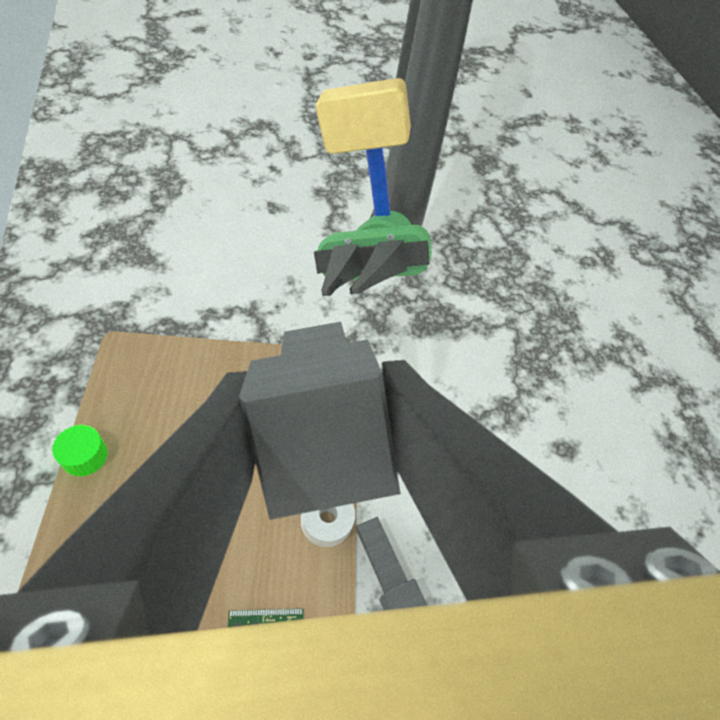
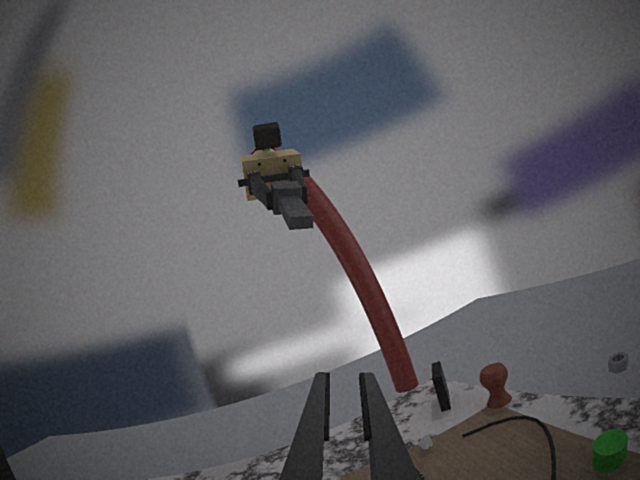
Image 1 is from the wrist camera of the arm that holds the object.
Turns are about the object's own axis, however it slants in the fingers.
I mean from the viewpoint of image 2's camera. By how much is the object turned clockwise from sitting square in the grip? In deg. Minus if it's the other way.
+7
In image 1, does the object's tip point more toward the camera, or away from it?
away
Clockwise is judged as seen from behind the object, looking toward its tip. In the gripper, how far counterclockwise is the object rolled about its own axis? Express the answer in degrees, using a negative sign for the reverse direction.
+7
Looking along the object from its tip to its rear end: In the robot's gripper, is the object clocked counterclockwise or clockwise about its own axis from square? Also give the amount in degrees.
7° clockwise
